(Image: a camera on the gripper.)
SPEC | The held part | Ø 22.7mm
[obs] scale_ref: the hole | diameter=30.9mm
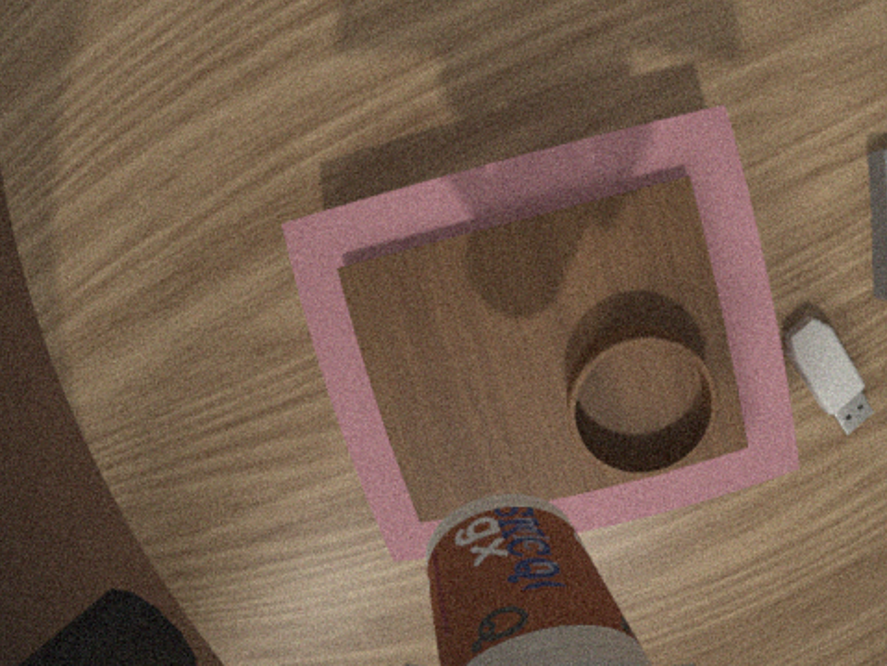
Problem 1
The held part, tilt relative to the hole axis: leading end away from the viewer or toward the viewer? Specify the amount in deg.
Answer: Toward, 6 deg
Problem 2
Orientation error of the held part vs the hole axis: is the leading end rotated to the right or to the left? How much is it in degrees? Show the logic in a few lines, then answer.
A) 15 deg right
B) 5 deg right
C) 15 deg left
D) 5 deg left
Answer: Leading end at (500, 547)
20 mm back along its center line: (531, 639)
If it were straight, that would be at (484, 633)
The difference has a component of 43.9 px to the right
At about 8.22 px/mm, that's 43.9 / 8.22 = 5.3 mm
Its back end leans asin(5.3 / 20) = 15° that way, so its leading end points to the left
Answer: C
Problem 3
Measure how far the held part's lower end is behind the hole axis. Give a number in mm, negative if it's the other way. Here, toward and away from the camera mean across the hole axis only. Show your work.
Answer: Leading end at (500, 547), hole at (644, 411)
Gap along the axis ≈ 44.2 mm
Pushed straight in, it lands at (520, 438)
Its miss has a component of 14.3 px away from the viewer
Scale that way ≈ 4.12 px/mm
Offset = 14.3 / 4.12 = 3.5 mm
Answer: 3.5
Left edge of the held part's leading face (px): (439, 558)
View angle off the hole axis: 22 deg
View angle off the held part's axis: 39 deg
